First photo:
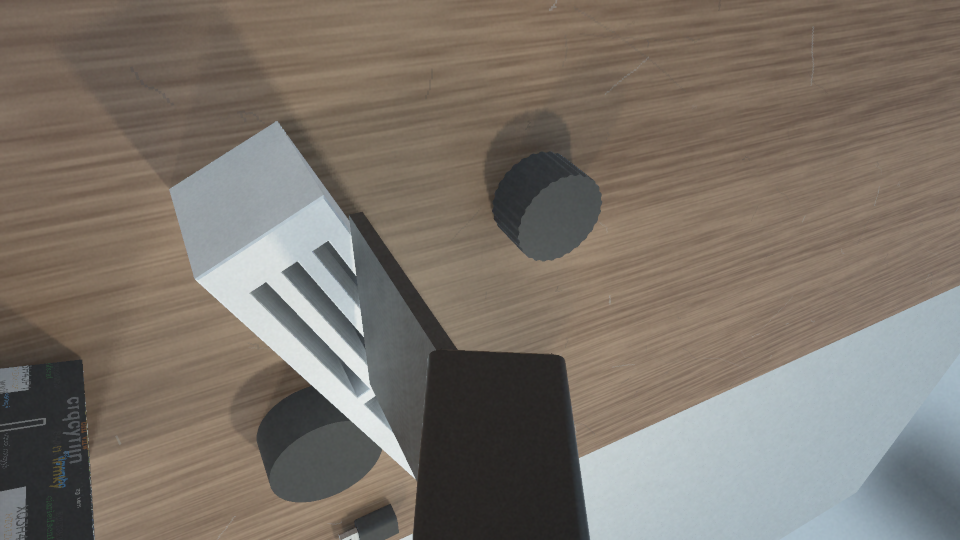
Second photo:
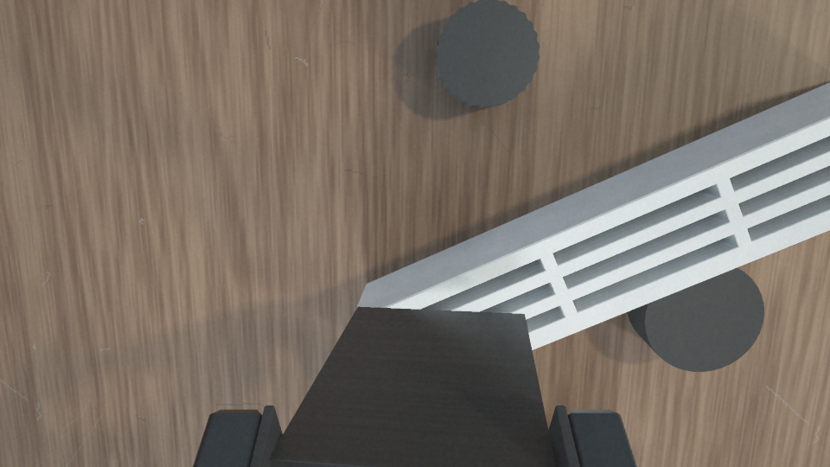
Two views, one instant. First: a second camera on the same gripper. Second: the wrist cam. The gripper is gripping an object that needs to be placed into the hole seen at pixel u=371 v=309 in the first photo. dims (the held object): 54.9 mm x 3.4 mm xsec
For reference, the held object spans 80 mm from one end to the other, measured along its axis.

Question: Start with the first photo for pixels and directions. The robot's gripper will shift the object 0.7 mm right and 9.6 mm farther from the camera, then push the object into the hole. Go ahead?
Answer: No. Swing the object's tail end 5° farther from the camera, pivoting on its leading end. Twist it 25° counterclockwise, as seen from its tail end. Then make that move, and push it straight in.
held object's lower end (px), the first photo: (366, 305)
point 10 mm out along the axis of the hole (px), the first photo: (385, 332)
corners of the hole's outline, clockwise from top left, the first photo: (313, 251), (328, 241), (418, 355), (406, 363)
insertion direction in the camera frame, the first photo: [-0.47, -0.56, 0.68]
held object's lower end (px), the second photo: (439, 314)
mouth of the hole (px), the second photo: (465, 297)
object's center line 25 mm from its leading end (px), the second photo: (433, 348)
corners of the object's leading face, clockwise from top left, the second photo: (357, 306), (524, 313), (524, 323), (358, 315)
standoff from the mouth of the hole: 7.3 mm
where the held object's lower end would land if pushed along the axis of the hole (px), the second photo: (439, 307)
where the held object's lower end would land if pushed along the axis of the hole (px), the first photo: (356, 288)
